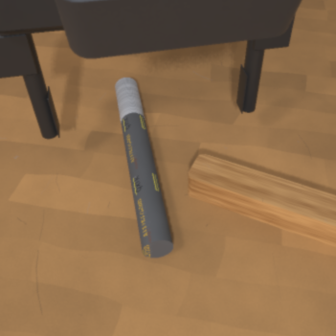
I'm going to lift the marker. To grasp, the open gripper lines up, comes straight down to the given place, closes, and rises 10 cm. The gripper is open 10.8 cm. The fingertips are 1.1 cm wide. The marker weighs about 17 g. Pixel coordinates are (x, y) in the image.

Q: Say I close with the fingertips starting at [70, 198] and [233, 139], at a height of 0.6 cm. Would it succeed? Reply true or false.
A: true
